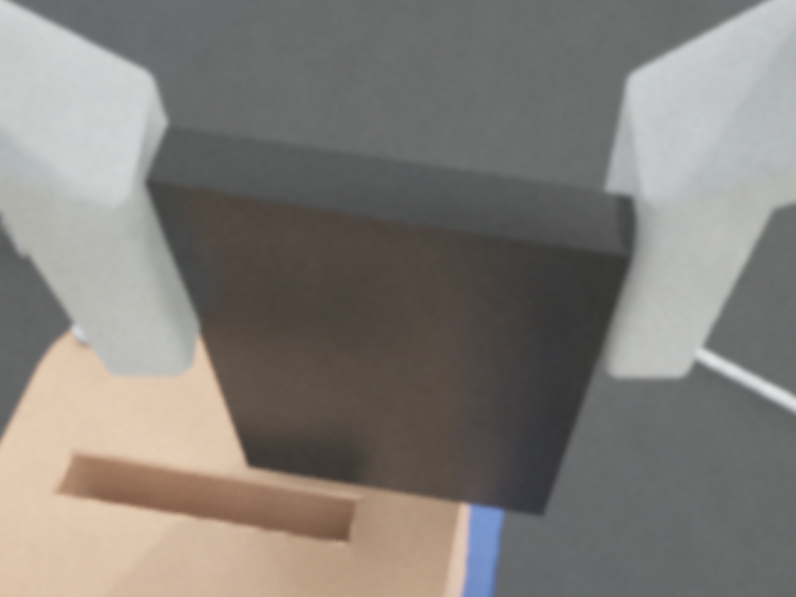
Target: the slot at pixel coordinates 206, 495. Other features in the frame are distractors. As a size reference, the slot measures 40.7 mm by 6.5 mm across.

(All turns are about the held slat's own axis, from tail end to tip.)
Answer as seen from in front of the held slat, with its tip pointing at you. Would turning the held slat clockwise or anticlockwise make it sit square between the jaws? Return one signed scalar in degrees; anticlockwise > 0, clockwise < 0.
-9
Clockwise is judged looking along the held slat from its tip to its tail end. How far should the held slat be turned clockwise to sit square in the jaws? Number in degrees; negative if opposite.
9
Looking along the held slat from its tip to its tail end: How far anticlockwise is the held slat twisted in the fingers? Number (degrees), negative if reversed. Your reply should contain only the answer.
9
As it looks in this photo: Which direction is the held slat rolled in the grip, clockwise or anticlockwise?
clockwise
